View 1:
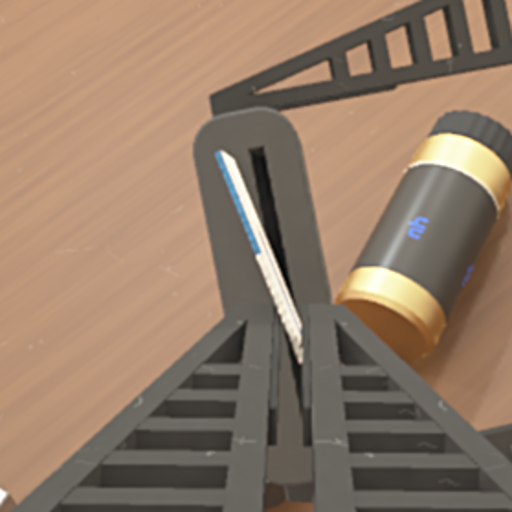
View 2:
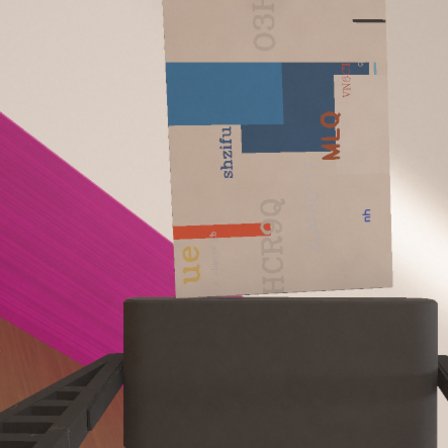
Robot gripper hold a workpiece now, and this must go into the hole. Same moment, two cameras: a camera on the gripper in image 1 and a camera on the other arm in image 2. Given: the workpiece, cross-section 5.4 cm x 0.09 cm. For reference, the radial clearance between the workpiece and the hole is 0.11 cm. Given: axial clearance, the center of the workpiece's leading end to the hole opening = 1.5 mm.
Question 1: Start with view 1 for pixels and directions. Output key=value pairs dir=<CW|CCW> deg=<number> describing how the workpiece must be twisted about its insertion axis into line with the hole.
dir=CW deg=11
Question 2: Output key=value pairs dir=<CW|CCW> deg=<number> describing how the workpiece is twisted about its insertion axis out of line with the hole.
dir=CCW deg=11
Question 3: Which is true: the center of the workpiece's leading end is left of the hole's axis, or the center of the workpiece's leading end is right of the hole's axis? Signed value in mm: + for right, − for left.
-0.1
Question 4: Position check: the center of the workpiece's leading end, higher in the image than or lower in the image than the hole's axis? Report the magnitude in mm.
Lower, 0.1 mm
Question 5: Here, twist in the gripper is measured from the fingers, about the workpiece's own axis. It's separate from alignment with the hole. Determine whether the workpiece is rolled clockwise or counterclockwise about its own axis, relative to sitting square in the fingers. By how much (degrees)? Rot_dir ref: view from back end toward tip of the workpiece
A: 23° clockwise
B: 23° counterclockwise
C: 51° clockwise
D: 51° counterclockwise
B
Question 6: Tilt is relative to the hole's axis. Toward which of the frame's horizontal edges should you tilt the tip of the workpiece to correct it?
Toward the bottom edge
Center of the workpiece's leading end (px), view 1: x=282, y=285
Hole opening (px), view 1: x=283, y=284
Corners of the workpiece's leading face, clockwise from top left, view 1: x=231, y=167, x=236, y=166, x=332, y=403, x=328, y=404
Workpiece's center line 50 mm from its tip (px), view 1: x=287, y=311
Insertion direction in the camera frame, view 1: [0.05, 0.04, 1.00]
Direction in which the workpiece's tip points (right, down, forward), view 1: [-0.01, 0.01, 1.00]
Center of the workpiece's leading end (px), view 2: x=286, y=292
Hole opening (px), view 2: x=287, y=299
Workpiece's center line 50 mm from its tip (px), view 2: x=279, y=85
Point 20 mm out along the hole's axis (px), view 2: x=287, y=217
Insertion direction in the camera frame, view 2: [0.00, 1.00, 0.01]
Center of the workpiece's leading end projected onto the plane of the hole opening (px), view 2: x=286, y=299
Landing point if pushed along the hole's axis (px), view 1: x=282, y=285
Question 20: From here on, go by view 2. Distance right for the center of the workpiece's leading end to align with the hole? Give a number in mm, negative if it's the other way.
+0.1
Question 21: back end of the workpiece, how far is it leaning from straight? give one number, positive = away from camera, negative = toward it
-3°
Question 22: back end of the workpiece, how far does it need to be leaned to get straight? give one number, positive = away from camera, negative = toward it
+3°
